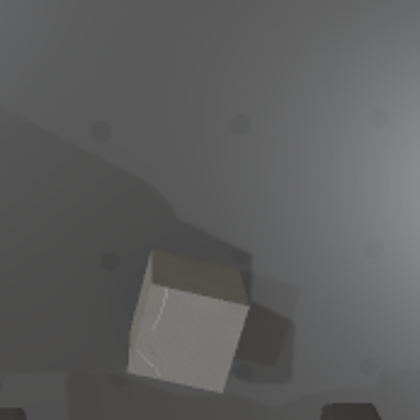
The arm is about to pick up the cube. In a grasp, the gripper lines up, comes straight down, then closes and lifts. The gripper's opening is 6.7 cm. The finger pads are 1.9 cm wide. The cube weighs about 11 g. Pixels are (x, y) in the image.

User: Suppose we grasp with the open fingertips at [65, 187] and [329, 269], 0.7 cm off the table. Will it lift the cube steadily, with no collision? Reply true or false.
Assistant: false
